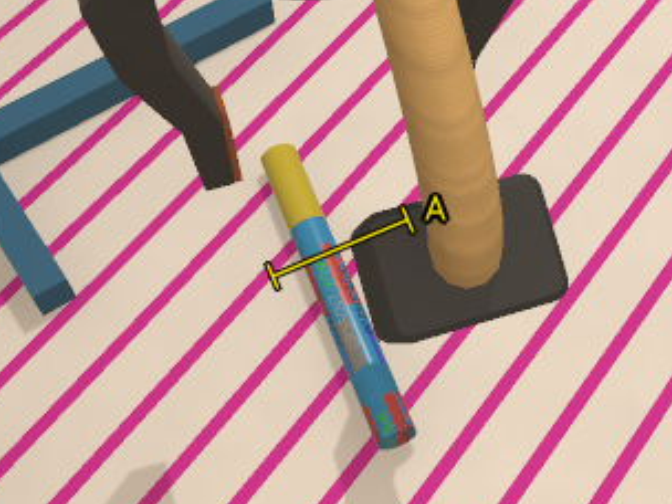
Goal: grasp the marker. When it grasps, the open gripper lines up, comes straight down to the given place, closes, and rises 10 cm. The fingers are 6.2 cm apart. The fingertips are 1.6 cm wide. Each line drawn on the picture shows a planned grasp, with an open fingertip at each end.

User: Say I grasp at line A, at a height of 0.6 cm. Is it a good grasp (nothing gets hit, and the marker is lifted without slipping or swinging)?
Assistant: Yes.
